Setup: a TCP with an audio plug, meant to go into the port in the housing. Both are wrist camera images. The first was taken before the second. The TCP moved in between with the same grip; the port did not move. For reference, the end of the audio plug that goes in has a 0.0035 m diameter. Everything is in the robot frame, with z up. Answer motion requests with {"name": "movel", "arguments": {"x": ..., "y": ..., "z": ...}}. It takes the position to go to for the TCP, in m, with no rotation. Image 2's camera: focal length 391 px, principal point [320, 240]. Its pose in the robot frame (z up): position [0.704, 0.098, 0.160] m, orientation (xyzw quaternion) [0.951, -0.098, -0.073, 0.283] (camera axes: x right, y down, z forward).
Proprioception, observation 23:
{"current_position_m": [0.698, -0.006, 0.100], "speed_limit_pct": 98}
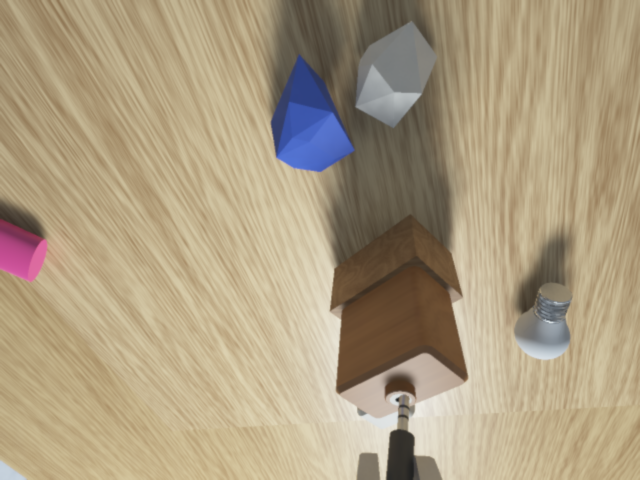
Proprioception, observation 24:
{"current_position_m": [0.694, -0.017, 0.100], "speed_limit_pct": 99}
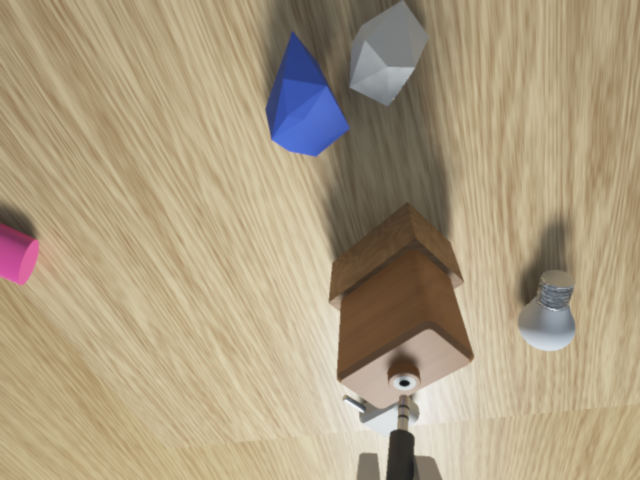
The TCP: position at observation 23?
[0.698, -0.006, 0.100]

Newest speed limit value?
99%

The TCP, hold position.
{"name": "movel", "arguments": {"x": 0.694, "y": -0.017, "z": 0.100}}

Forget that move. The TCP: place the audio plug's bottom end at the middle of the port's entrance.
{"name": "movel", "arguments": {"x": 0.695, "y": -0.014, "z": 0.097}}
